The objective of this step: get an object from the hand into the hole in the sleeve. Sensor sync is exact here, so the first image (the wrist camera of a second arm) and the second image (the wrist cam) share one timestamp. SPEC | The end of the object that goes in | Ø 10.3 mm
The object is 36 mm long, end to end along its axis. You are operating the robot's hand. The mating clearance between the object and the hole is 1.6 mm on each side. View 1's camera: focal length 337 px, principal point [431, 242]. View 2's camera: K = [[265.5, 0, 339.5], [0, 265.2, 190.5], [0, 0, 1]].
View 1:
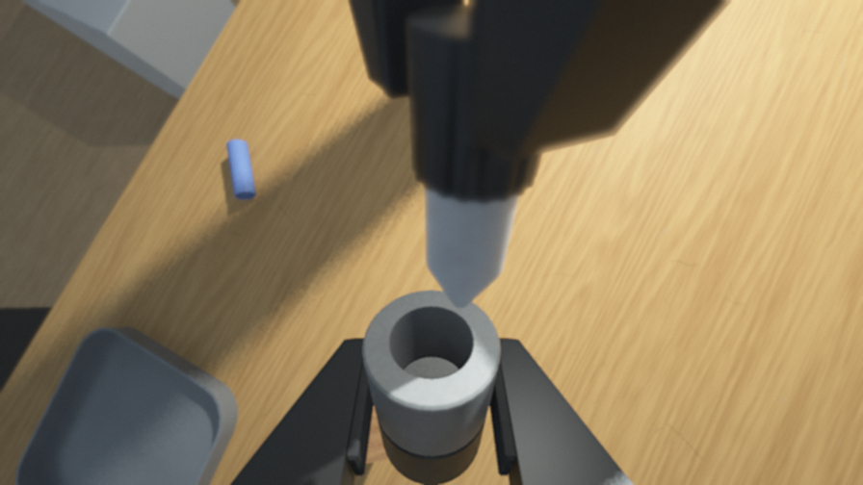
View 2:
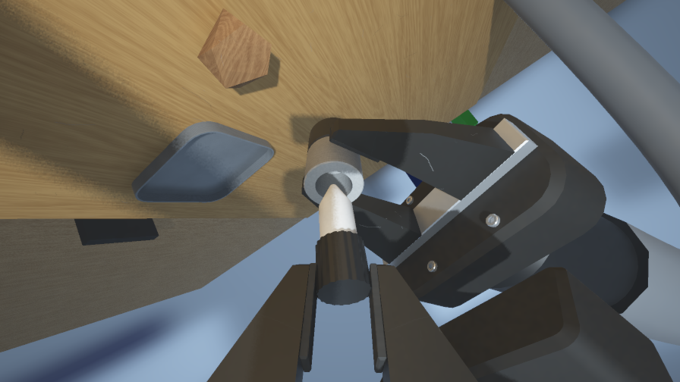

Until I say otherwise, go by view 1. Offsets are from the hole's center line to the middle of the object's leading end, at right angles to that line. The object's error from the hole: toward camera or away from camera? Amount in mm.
Away from camera, 3 mm.

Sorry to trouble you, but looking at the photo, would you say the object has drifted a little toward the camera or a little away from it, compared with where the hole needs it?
away

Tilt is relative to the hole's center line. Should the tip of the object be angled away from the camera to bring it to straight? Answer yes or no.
no

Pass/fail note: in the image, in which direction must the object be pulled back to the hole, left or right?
Left

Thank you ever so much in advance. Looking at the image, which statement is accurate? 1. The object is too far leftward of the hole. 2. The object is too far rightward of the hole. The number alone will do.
2
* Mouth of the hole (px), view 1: [431, 339]
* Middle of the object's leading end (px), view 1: [460, 301]
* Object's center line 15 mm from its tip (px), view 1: [467, 226]
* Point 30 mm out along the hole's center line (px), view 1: [431, 165]
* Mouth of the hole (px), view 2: [333, 186]
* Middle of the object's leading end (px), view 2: [333, 187]
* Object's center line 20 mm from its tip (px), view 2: [338, 235]
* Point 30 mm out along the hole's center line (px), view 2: [334, 257]
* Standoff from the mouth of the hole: 6 mm
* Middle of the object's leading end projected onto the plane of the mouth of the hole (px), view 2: [333, 175]
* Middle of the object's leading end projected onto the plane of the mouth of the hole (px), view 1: [458, 326]

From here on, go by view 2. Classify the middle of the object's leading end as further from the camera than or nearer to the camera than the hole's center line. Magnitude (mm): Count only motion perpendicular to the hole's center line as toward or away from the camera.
5 mm nearer

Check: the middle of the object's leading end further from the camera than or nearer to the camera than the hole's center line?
Nearer
